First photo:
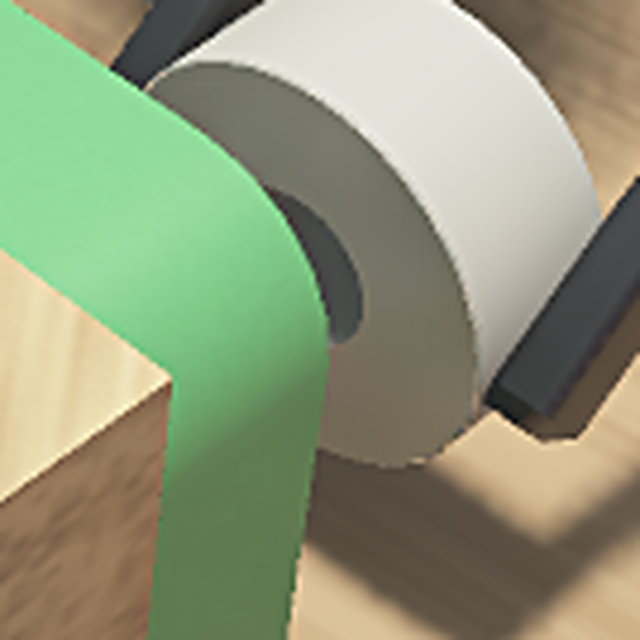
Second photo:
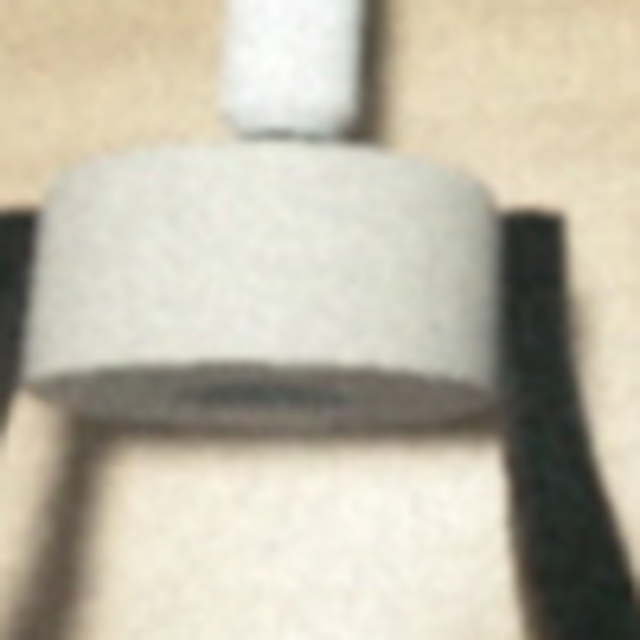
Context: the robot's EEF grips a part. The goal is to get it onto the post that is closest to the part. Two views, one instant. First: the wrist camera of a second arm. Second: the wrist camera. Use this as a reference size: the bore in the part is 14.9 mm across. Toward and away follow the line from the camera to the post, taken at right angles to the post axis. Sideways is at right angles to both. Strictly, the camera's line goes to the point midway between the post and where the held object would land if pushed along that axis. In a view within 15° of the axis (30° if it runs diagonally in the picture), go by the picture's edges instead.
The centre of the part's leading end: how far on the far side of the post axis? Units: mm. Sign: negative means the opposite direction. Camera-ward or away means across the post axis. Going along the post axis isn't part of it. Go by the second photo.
-4

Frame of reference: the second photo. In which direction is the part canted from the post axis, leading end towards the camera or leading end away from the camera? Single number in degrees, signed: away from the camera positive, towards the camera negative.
+1

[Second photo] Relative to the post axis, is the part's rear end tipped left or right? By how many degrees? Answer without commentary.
1° right
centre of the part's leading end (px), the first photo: (293, 266)
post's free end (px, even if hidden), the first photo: (238, 341)
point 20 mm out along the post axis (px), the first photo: (400, 225)
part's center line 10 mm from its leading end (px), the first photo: (374, 207)
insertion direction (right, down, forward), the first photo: [-0.74, 0.48, -0.46]
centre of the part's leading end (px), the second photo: (275, 198)
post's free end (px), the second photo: (285, 140)
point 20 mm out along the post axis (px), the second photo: (268, 380)
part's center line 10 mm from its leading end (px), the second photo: (267, 321)
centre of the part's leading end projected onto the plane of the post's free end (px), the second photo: (280, 127)
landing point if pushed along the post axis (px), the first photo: (243, 302)
